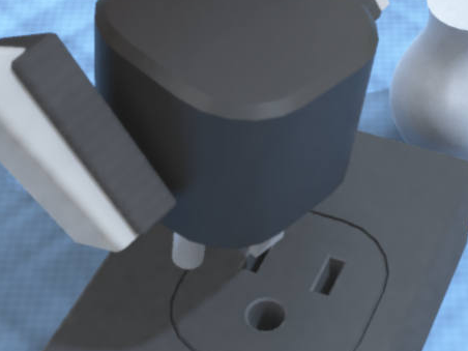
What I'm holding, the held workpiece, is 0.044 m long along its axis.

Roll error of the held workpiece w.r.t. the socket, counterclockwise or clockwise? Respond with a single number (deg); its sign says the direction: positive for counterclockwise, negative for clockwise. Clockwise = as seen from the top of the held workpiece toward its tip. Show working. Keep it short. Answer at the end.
Across its tip, its midline runs from (182, 214) to (247, 265)
Matched to the socket, that would run from (173, 222) to (255, 256)
So it's rolled about 18° clockwise
Final answer: -18
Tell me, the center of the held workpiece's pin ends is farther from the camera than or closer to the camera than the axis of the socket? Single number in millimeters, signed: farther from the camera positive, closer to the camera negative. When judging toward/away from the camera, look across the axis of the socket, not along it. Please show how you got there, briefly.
Tip at (214, 239), socket at (280, 286)
Gap along the axis ≈ 8.1 mm
Pushed straight in, it lands at (219, 271)
Its miss has a component of 22.2 px farther from the camera
Scale that way ≈ 4.84 px/mm
Offset = 22.2 / 4.84 = 4.6 mm
Final answer: 4.6
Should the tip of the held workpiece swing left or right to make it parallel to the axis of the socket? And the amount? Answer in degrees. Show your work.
Tip at (214, 239)
30 mm back along its center line: (231, 97)
If it were straight, that would be at (193, 98)
The difference has a component of 37.8 px right
At about 7.38 px/mm, that's 37.8 / 7.38 = 5.1 mm
Its top leans asin(5.1 / 30) = 10° that way, so its tip points left
Final answer: Right, 10°
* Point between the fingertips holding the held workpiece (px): (238, 116)
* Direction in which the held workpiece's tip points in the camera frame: [-0.18, 0.63, 0.76]
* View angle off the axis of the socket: 38°
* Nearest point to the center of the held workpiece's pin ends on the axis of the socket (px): (278, 255)
